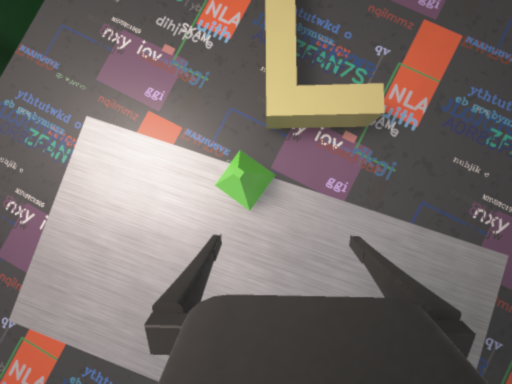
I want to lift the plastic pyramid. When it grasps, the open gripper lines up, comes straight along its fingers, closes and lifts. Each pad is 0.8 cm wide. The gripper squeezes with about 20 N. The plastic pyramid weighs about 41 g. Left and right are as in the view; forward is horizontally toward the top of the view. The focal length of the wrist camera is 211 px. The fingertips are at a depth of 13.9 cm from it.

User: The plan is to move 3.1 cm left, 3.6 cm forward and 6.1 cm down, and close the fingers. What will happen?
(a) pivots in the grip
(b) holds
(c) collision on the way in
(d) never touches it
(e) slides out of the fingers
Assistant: e

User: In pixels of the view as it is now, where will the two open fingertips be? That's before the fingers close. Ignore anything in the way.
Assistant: (203, 191) and (290, 191)
